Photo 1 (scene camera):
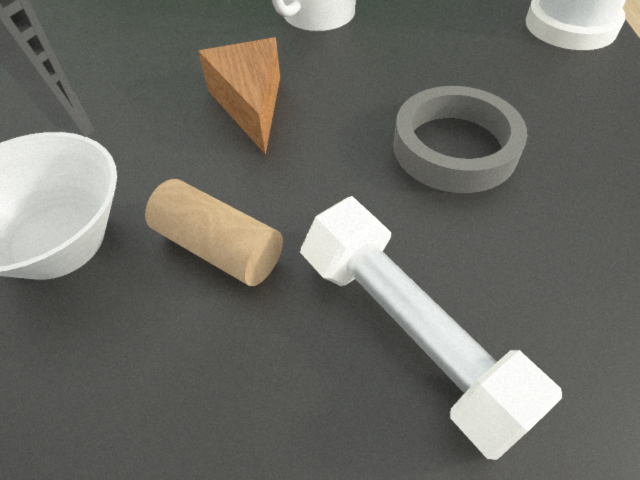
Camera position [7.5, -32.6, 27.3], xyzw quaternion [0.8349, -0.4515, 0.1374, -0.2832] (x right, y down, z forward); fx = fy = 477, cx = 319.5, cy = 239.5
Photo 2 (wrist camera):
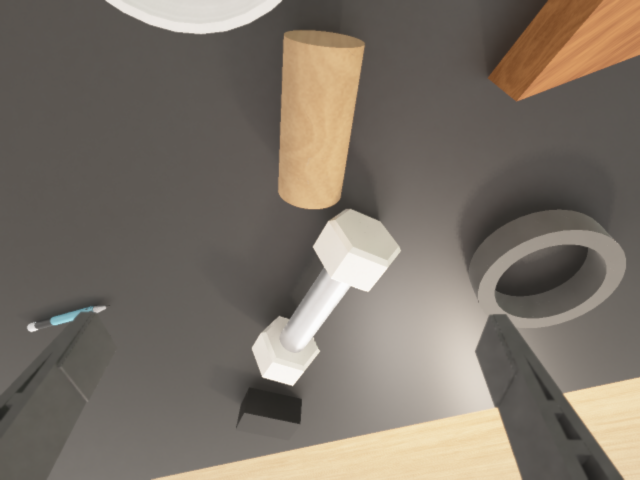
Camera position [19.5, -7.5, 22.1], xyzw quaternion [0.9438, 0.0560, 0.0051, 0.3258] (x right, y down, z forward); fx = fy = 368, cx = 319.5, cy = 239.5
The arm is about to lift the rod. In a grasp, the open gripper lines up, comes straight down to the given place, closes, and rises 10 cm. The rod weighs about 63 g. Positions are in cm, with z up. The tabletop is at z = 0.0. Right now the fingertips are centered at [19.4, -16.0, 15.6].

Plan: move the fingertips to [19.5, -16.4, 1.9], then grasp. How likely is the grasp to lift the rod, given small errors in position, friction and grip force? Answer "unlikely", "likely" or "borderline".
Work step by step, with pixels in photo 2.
Open fingertips: [222, 145] and [404, 143]
Their height above the table: 1.9 cm
Way in: clear.
The fingers overlap it by 2.1 cm from their tips.
Width at the pads: 4.1 cm
Once gripped, the pads press on it about 5° from head-on.
Weight: about 63 g
Center of mass: [316, 124], 1.2 cm horizontally from the middle of where it's gripped
The pads can hold that.
Answer: likely
